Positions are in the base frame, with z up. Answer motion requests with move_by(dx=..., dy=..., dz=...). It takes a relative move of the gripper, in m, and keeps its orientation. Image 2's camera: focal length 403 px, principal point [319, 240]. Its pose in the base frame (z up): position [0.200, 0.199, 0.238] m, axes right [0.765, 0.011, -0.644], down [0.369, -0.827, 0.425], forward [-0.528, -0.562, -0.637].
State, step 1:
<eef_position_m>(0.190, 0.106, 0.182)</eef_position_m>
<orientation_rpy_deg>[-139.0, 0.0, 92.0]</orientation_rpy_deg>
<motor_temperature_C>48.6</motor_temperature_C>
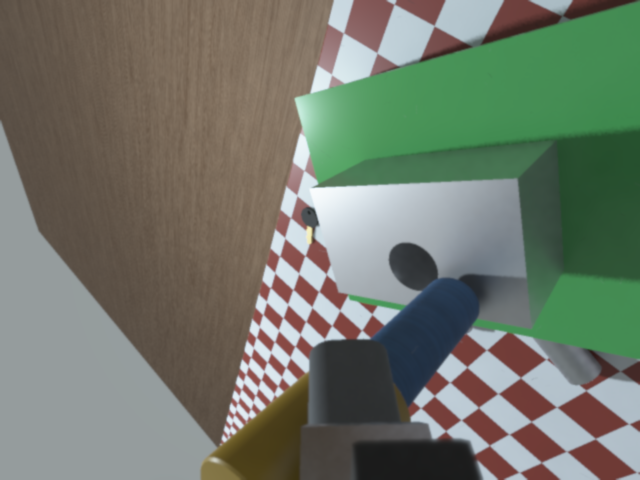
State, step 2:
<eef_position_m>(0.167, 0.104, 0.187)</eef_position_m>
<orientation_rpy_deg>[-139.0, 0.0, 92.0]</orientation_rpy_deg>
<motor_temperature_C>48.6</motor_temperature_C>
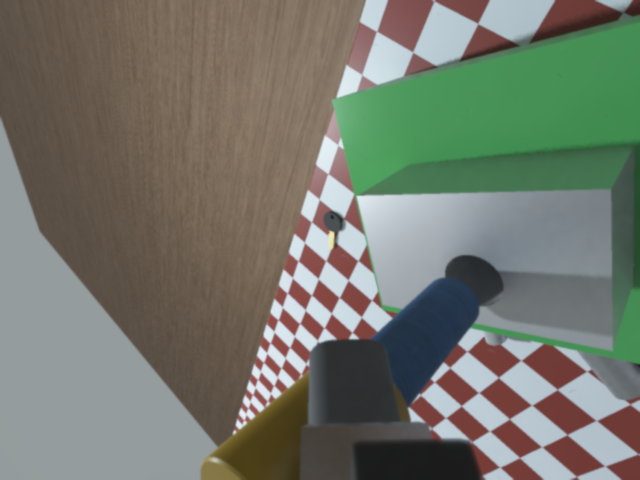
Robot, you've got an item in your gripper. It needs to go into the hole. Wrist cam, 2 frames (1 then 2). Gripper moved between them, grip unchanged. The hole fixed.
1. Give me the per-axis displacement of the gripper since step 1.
(-0.023, -0.002, 0.005)
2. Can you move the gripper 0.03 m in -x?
move_by(dx=-0.030, dy=0.000, dz=0.000)
